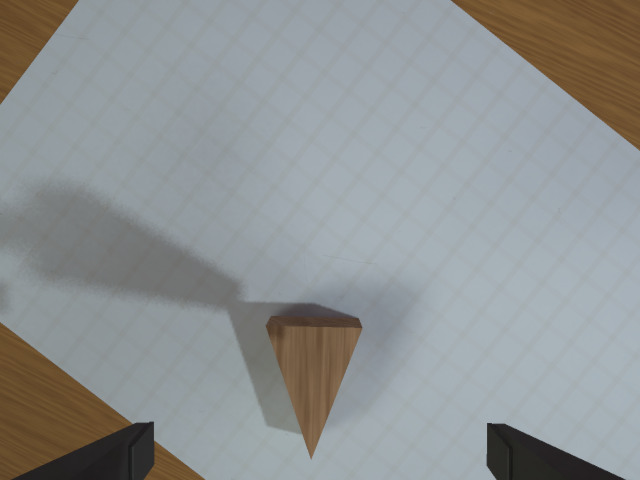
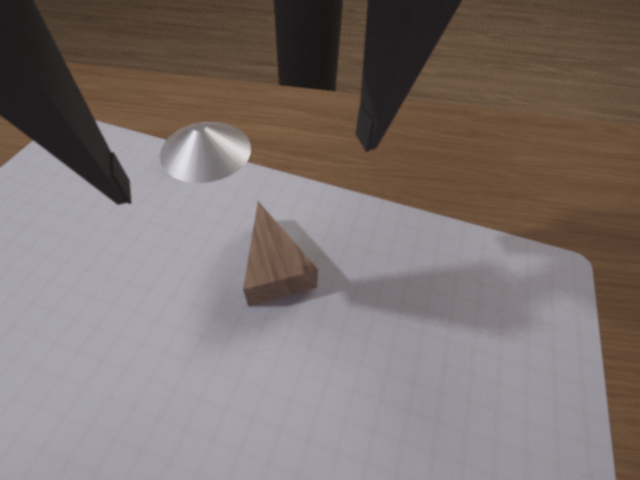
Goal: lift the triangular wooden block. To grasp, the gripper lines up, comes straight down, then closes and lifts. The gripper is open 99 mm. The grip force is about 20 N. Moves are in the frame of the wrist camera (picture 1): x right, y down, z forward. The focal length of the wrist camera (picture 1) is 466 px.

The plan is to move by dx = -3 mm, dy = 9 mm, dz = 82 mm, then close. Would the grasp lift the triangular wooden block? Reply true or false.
true

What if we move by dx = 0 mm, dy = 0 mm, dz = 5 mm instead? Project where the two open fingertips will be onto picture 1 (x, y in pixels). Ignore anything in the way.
(160, 435) and (480, 436)

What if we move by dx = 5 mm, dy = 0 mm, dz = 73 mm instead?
(221, 373) and (439, 373)
